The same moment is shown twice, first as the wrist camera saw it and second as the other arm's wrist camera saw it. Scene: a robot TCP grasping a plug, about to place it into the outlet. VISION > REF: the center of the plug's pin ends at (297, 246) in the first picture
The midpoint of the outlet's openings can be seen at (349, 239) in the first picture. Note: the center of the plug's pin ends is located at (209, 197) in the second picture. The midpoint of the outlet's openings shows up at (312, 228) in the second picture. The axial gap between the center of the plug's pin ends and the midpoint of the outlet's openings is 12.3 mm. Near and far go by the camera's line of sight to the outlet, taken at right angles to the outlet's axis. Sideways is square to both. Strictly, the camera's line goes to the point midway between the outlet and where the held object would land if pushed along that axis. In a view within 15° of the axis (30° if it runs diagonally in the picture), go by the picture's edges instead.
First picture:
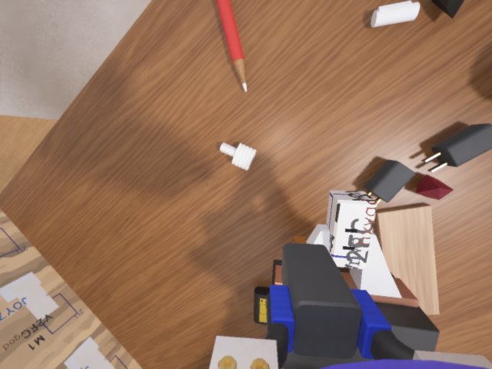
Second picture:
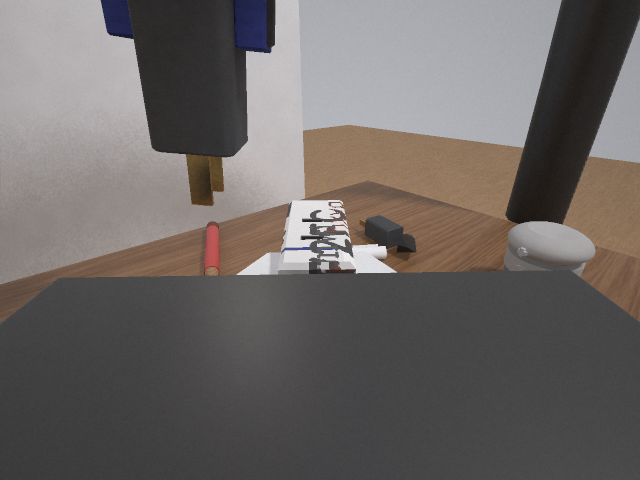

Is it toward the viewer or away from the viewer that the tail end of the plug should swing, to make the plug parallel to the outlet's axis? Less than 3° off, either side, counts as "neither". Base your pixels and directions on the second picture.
neither
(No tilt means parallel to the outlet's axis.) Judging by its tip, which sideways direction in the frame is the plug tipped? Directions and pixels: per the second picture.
Left
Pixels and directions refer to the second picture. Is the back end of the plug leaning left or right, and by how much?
Right, 6°
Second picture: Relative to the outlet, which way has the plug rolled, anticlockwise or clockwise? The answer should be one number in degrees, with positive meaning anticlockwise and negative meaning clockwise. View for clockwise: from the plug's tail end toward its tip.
0
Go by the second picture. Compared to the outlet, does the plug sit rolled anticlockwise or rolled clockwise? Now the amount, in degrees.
0°
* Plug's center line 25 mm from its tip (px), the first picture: (306, 273)
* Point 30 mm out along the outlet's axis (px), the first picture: (368, 270)
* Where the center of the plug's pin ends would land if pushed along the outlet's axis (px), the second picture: (215, 230)
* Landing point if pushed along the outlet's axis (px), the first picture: (296, 236)
